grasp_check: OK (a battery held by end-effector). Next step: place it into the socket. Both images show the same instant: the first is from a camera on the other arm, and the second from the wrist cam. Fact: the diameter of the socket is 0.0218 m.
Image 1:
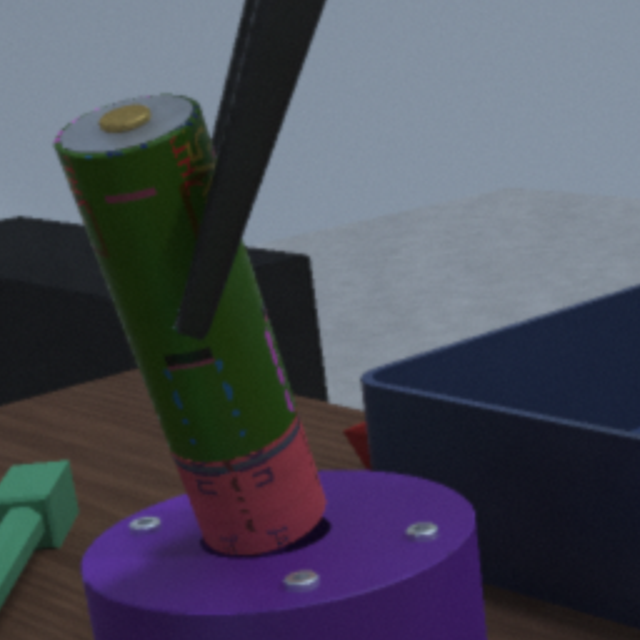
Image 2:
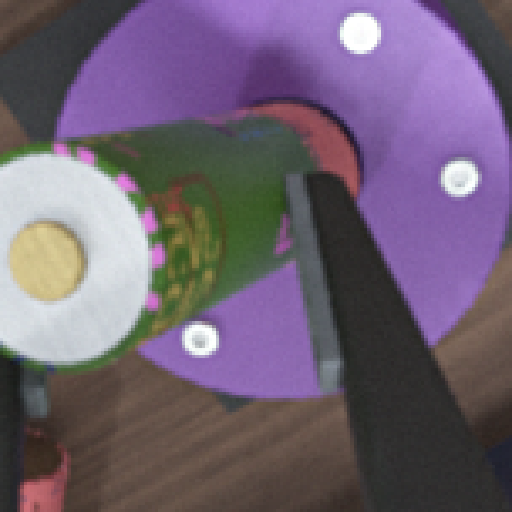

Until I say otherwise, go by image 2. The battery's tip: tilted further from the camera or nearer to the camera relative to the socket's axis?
further
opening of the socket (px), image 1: [265, 534]
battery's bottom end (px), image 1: [264, 517]
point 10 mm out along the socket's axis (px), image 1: [257, 477]
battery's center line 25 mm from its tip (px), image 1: [220, 391]
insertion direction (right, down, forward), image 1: [0.06, 0.93, 0.35]
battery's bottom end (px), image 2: [284, 179]
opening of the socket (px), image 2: [285, 172]
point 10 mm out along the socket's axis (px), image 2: [281, 192]
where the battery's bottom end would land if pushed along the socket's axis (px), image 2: [285, 173]
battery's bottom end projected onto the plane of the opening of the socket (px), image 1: [267, 533]
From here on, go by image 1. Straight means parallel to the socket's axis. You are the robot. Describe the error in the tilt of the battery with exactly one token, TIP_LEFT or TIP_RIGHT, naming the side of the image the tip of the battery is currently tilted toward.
TIP_RIGHT
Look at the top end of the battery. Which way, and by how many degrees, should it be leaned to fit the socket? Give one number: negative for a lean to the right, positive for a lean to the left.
-9.0°
